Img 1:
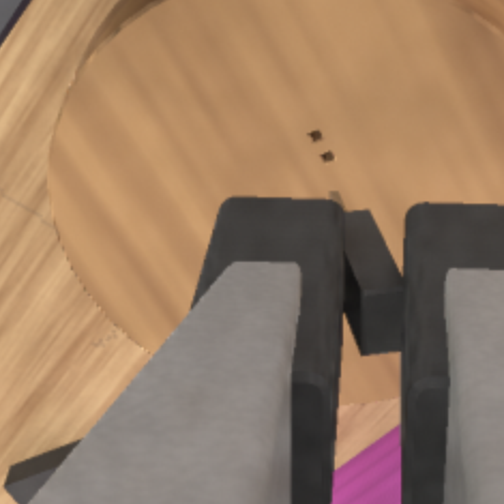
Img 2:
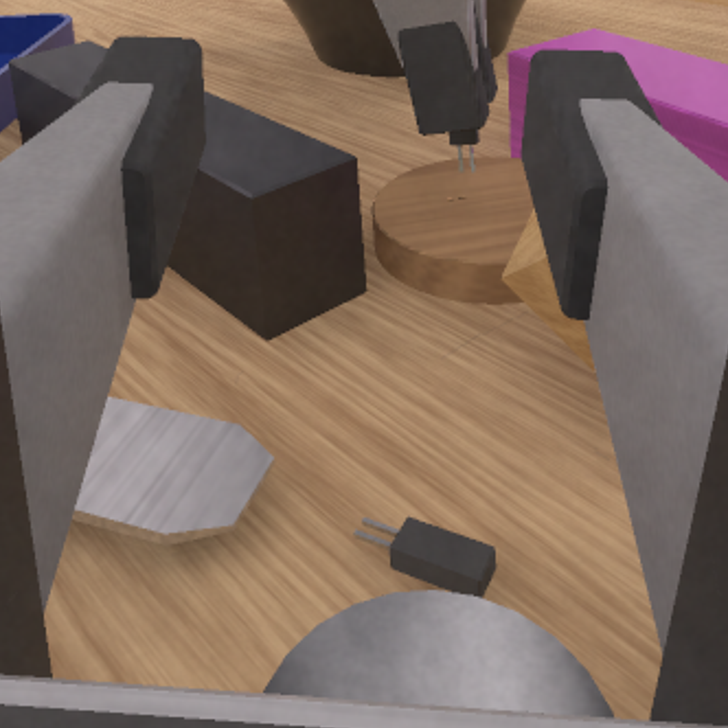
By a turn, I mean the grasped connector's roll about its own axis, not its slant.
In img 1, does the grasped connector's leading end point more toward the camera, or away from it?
away
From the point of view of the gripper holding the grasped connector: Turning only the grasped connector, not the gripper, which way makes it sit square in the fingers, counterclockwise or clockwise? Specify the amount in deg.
1° clockwise
